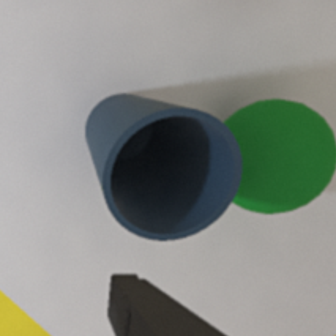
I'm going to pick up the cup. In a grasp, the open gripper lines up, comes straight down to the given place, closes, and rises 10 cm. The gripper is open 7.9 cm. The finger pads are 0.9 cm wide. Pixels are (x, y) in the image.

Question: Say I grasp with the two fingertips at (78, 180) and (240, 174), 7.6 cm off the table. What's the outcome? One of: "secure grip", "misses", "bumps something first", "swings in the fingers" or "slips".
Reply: secure grip
